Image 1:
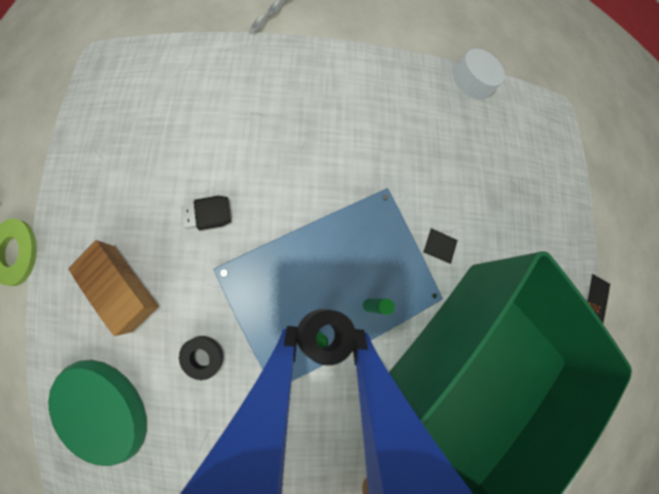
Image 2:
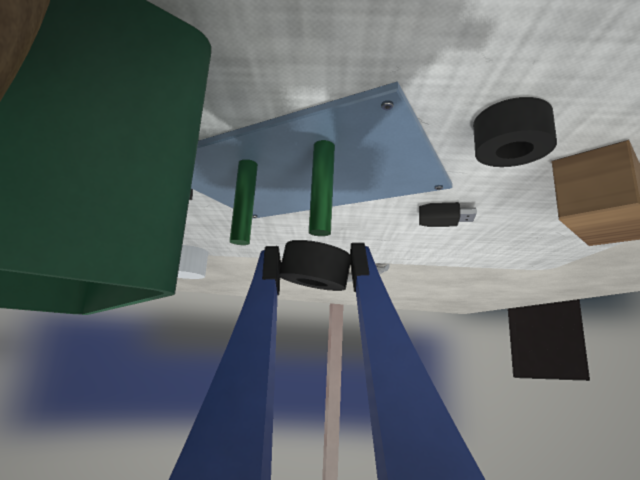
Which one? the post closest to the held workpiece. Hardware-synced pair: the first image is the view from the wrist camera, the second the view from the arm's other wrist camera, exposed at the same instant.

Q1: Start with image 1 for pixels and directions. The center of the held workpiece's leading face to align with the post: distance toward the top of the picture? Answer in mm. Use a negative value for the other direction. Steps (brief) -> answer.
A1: Leading end at [322, 335], post at [320, 342]
Gap along the axis ≈ 5.8 mm
Pushed straight on, it lands at [320, 333]
Its miss has a component of 8.3 px toward the top of the picture
Scale that way ≈ 1.92 px/mm
Offset = 8.3 / 1.92 = 4.3 mm
Final answer: -4.3
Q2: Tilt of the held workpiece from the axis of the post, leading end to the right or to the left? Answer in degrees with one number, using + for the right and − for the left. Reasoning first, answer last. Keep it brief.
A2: Leading end at [322, 335]
10 mm back along its center line: [327, 337]
If it were straight, that would be at [324, 337]
The difference has a component of 3.1 px to the right
At about 2.12 px/mm, that's 3.1 / 2.12 = 1.5 mm
Its tail end leans asin(1.5 / 10) = 9° that way, so its leading end points to the left
Final answer: -9
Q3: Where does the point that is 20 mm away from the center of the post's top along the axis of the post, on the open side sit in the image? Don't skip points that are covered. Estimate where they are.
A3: [325, 347]
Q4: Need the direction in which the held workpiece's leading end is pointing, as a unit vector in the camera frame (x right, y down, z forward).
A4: [-0.29, 0.13, 0.95]
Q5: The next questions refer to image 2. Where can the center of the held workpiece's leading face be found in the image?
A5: [318, 250]
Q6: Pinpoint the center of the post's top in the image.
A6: [319, 233]
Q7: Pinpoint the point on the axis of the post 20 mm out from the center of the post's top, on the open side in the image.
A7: [317, 284]
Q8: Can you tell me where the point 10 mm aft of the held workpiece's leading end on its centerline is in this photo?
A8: [313, 275]
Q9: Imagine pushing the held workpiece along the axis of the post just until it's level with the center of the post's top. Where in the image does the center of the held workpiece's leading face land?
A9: [319, 236]
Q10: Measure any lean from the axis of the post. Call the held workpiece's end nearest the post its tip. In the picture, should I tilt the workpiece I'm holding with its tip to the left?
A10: Yes
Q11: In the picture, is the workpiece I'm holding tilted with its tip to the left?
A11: No
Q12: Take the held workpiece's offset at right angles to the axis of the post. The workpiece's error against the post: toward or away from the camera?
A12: Away
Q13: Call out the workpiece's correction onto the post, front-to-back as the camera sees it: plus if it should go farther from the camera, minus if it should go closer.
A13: -4.4 mm
